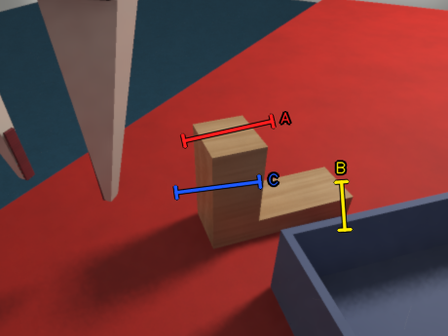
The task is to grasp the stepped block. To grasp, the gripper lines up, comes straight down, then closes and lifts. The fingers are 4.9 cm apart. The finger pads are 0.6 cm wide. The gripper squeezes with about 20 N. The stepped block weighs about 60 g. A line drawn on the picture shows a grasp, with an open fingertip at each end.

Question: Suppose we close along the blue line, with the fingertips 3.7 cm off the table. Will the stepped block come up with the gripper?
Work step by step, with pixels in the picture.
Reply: Open fingertips: (176, 192) and (259, 181)
Way in: clear.
The fingers overlap it by 3.1 cm from their tips.
Width at the pads: 2.9 cm
Once gripped, the pads press on it about 5° from head-on.
Weight: about 60 g
Center of mass: (251, 190), 1.6 cm horizontally from the middle of where it's gripped
The pads can hold that.
Answer: Yes.
